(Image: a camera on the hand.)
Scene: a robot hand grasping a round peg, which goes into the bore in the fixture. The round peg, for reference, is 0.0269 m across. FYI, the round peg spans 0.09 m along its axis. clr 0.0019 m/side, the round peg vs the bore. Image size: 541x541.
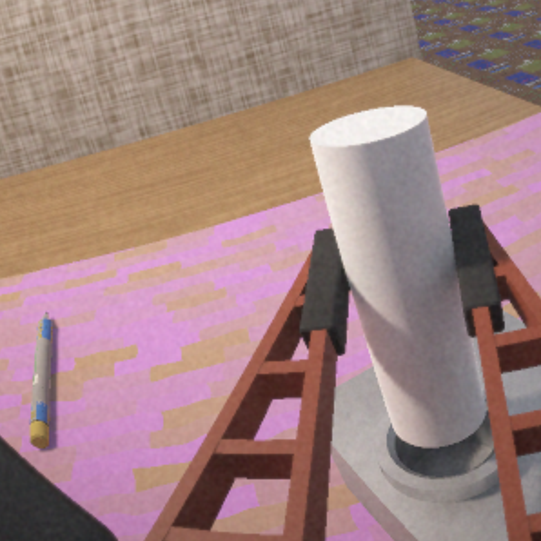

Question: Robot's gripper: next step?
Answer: Swing the round peg's upper end 6° toward the viewer, pivoting on its tip. Then guide it straight in.
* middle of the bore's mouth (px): (444, 432)
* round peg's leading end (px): (438, 414)
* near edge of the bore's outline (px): (455, 471)
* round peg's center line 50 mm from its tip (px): (403, 276)
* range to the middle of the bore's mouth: 18.6 cm
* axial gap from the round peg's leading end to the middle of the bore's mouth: 9.5 mm
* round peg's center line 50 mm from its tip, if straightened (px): (405, 287)
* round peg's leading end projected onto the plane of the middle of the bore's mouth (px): (443, 432)
